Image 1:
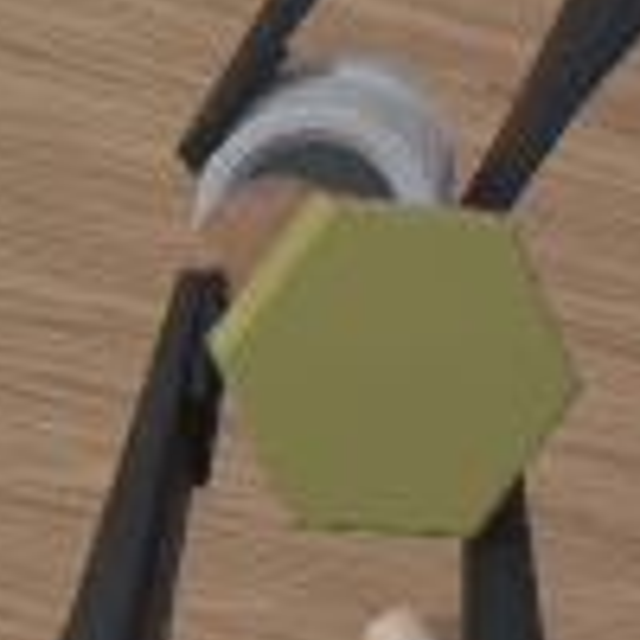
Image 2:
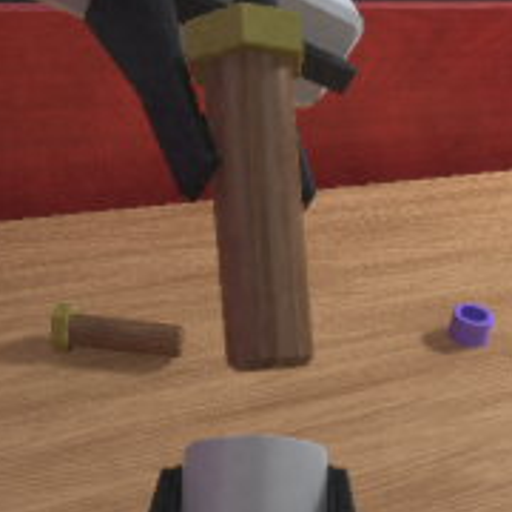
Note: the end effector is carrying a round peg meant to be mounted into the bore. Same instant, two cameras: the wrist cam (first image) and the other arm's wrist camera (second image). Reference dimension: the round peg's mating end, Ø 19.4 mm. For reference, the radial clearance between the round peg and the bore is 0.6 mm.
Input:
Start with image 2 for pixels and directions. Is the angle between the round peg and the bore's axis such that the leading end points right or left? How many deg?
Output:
right, 5 degrees
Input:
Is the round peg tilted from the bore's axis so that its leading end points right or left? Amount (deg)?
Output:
right, 5 degrees
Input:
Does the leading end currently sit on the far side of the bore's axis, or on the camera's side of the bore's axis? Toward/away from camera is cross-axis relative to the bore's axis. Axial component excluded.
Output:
far side
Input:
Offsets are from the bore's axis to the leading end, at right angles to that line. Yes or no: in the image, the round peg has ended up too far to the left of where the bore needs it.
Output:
No
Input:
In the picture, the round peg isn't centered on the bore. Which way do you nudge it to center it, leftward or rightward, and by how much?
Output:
Leftward, 3.2 mm
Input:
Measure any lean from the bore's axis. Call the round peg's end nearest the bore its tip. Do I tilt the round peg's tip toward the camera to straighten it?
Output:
Yes.
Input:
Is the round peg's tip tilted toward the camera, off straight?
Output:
No.
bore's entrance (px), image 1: x=316, y=226
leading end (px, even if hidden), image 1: x=274, y=260
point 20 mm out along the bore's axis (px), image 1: x=302, y=272
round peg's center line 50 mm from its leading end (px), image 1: x=349, y=325
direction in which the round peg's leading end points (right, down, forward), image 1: [-0.22, -0.02, 0.98]
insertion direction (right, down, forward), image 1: [0.01, -0.18, 0.98]
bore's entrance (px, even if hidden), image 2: x=255, y=450
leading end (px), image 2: x=271, y=369
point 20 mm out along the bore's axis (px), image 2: x=256, y=359
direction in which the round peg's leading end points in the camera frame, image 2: [0.08, 1.00, -0.02]
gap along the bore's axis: 18.1 mm
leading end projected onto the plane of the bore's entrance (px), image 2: x=270, y=451
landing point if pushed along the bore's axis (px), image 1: x=289, y=219
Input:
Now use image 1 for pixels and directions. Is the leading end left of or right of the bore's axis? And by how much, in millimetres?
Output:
left, 3.4 mm
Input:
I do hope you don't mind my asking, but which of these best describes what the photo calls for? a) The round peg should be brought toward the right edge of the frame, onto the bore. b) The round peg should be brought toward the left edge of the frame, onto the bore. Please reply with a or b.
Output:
a
